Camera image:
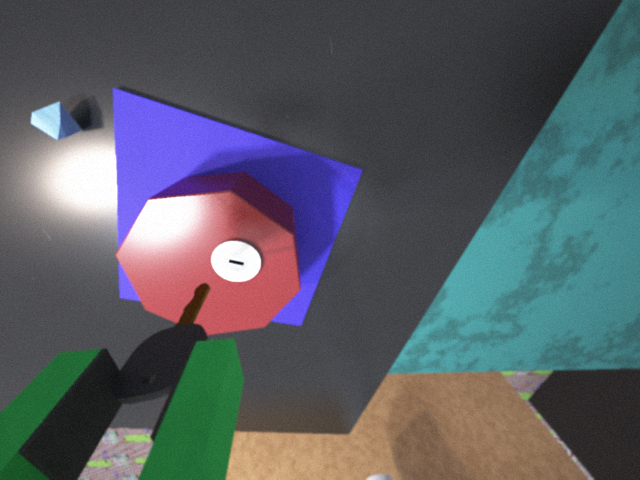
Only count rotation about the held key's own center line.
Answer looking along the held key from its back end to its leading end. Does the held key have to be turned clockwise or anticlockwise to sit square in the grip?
Clockwise
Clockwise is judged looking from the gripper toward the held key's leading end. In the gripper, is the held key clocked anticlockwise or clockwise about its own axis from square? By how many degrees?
10° anticlockwise
